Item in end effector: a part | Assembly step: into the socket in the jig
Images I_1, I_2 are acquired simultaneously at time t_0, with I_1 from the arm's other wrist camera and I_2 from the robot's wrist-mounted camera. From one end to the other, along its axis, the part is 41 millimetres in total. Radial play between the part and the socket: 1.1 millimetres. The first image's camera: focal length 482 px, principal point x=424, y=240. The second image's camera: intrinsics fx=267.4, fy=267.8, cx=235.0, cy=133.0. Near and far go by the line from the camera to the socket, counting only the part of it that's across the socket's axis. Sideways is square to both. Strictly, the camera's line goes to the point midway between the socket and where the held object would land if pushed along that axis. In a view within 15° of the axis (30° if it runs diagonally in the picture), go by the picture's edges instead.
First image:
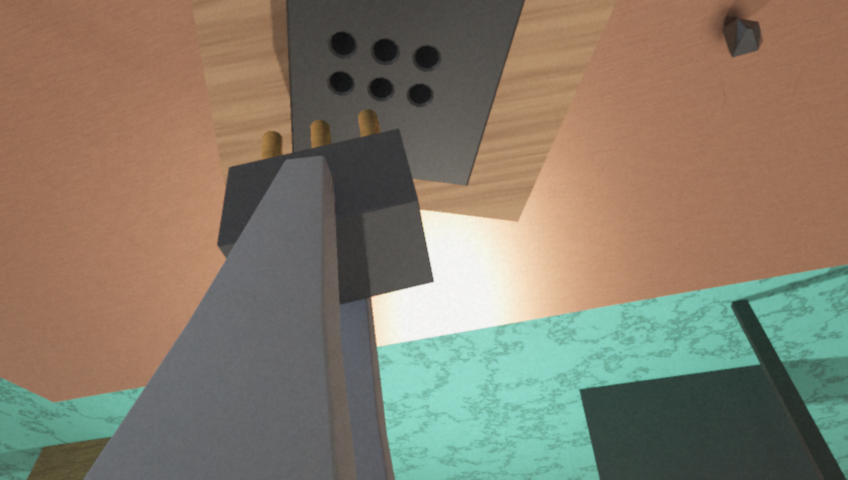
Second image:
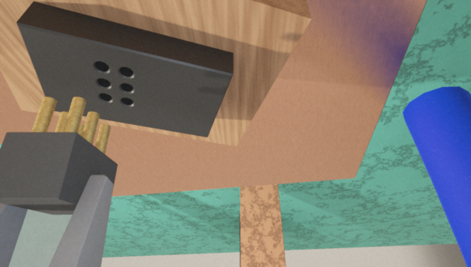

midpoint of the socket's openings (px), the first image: x=382, y=71
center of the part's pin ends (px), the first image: x=327, y=147
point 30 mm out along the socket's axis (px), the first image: x=376, y=130
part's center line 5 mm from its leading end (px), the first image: x=328, y=159
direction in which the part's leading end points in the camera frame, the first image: [-0.18, -0.71, 0.68]
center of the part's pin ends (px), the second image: x=80, y=114
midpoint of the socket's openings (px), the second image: x=115, y=86
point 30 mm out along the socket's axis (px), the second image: x=99, y=130
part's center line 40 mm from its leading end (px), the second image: x=55, y=205
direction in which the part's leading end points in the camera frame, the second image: [0.00, -0.91, 0.41]
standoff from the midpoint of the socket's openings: 3.08 cm
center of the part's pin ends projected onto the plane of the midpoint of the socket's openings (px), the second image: x=100, y=67
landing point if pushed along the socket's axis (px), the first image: x=341, y=85

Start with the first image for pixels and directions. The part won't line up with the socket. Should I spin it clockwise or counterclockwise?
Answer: Spin it 17° clockwise.

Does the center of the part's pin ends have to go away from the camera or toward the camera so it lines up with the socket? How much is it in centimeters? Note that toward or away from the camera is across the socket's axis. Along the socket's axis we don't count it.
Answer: toward, 0.75 cm

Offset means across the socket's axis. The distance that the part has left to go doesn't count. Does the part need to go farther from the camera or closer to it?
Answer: Closer to the camera, by 7.5 mm.

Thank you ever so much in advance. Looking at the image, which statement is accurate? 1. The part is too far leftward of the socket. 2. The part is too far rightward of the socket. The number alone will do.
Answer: 1

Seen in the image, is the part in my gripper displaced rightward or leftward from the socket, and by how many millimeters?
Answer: Leftward, 11.3 mm

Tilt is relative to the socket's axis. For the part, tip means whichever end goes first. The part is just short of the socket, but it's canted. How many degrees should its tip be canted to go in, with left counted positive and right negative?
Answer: -10°

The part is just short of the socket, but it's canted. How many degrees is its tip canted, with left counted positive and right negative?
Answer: +10°
